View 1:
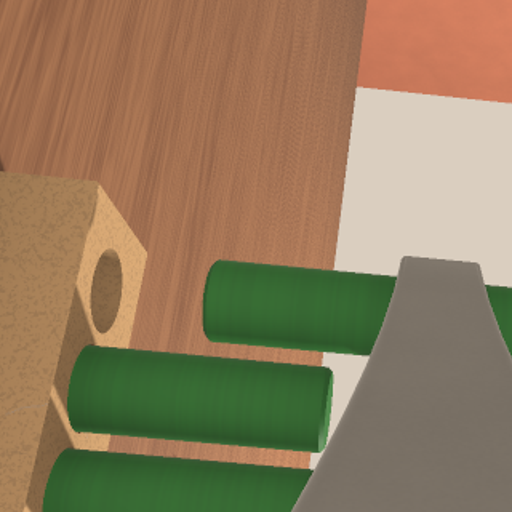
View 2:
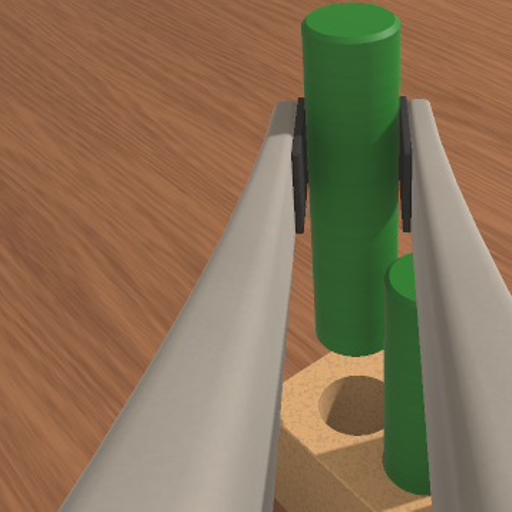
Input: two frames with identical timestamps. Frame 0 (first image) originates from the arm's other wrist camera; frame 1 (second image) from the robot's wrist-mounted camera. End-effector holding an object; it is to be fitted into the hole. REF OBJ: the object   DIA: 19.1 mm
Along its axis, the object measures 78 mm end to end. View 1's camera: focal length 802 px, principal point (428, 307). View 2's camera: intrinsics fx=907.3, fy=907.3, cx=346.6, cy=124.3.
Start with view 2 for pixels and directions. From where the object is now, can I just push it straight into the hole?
Yes. It's lined up and straight, so slide it straight in.
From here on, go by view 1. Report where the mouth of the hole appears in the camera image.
(107, 290)
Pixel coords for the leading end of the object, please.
(211, 300)
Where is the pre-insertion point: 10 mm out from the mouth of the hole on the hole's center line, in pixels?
(151, 295)
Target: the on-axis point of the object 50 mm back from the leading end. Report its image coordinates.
(427, 320)
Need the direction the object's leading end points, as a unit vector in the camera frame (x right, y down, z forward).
[-0.99, -0.09, -0.04]
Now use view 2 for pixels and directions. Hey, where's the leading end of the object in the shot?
(356, 330)
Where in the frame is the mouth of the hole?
(357, 404)
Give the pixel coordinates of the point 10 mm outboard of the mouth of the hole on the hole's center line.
(357, 374)
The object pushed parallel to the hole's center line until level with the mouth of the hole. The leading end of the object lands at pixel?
(357, 404)
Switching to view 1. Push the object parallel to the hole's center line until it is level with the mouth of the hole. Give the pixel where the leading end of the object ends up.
(107, 290)
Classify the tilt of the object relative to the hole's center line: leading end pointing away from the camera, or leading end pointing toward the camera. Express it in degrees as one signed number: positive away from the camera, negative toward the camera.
0
